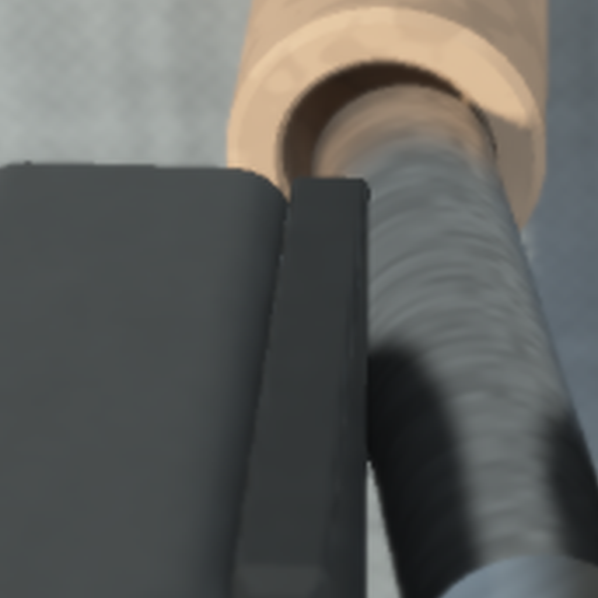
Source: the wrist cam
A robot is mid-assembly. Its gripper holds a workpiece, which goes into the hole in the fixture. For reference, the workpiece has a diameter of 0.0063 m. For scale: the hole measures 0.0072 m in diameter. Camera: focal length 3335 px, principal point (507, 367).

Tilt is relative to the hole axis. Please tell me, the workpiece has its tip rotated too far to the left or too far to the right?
Too far to the left.

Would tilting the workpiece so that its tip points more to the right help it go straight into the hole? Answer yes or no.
yes
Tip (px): (402, 169)
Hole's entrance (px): (385, 159)
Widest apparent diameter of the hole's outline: 209 px
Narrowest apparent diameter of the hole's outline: 186 px
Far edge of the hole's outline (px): (377, 251)
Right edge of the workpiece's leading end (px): (493, 171)
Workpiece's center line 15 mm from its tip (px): (461, 390)
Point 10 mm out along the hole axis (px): (372, 299)

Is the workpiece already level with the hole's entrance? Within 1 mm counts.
Yes
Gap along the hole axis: 0.6 mm
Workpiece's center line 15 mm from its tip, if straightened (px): (383, 391)
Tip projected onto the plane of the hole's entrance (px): (403, 161)
